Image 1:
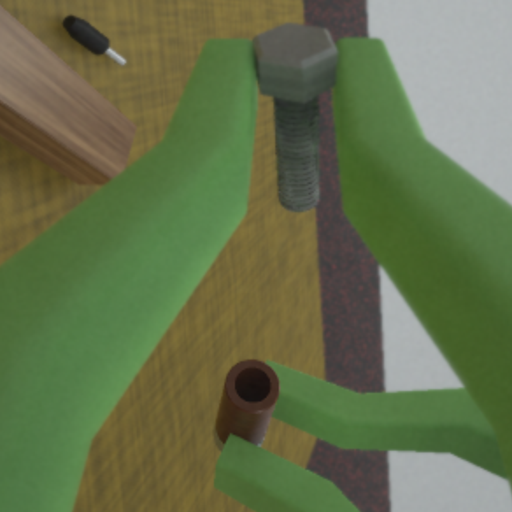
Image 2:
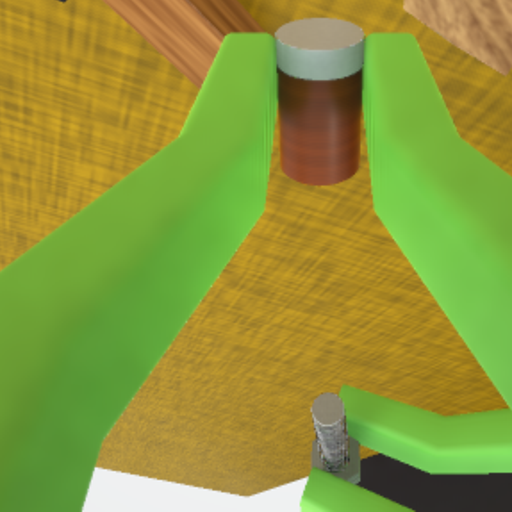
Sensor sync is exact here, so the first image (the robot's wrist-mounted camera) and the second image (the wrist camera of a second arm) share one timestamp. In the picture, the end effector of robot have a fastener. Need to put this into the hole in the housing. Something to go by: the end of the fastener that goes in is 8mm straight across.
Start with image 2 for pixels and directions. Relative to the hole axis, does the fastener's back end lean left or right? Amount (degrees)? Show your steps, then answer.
Tip at (327, 408)
30 mm back along its center line: (335, 460)
If it were straight, that would be at (327, 485)
The difference has a component of 8.9 px right
At about 3.85 px/mm, that's 8.9 / 3.85 = 2.3 mm
Its back end leans asin(2.3 / 30) = 4° that way, so its tip points left
So: 4 deg right

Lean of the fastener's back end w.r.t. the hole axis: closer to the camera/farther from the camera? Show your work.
Tip at (327, 408)
30 mm back along its center line: (335, 460)
If it were straight, that would be at (327, 485)
The difference has a component of 24.0 px farther from the camera
At about 3.92 px/mm, that's 24.0 / 3.92 = 6.1 mm
Its back end leans asin(6.1 / 30) = 12° that way, so its tip points closer to the camera
So: farther
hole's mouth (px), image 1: (252, 384)
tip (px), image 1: (298, 198)
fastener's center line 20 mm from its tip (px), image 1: (296, 114)
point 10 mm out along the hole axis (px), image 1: (259, 363)
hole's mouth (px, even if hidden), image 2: (320, 163)
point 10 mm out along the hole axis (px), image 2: (319, 208)
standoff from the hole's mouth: 69.0 mm
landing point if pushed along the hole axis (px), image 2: (330, 159)
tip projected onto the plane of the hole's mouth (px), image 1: (245, 388)
